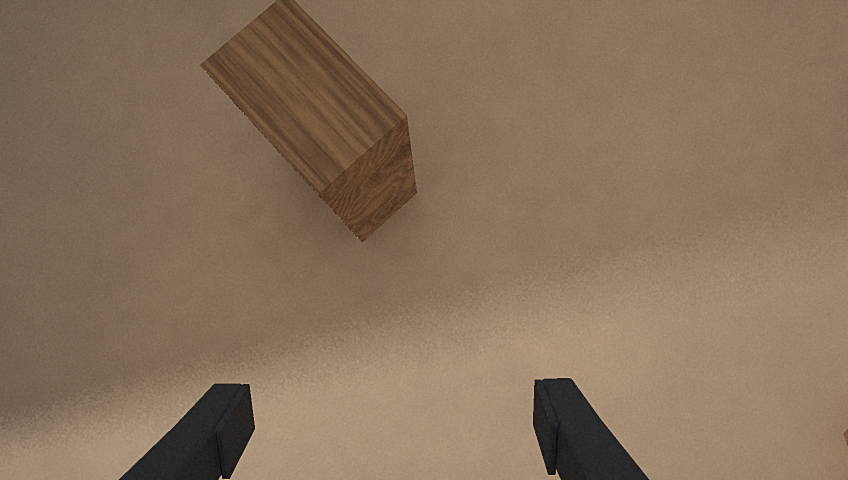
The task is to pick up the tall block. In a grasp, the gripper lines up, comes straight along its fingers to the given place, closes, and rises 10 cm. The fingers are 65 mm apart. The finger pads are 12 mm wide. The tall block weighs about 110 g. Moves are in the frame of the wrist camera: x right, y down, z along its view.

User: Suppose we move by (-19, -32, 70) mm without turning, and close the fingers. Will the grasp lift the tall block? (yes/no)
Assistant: no

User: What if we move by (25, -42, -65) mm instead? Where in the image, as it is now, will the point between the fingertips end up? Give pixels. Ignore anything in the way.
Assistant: (588, 201)

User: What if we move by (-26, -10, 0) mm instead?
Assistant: (279, 358)
